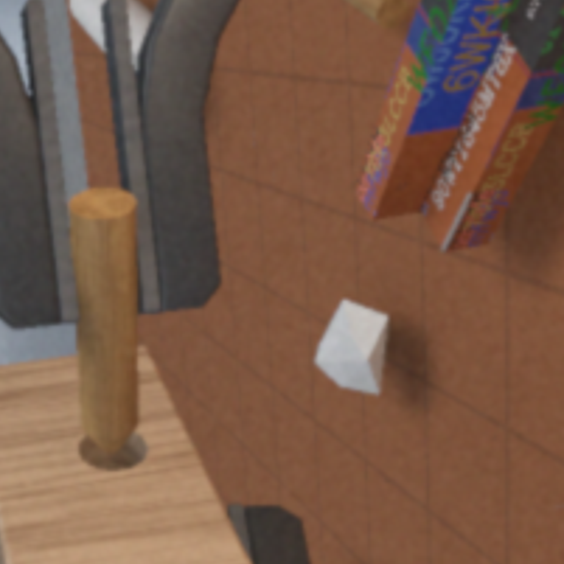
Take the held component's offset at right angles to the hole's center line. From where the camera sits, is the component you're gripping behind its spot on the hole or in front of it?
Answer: In front
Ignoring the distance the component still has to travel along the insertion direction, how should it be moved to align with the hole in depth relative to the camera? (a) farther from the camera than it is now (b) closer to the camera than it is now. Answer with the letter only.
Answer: a
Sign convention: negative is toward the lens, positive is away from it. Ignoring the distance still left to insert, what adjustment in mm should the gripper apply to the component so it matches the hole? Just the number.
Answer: 2
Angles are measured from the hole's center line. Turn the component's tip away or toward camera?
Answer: toward
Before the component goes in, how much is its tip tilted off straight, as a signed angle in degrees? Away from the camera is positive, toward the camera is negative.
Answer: +2°
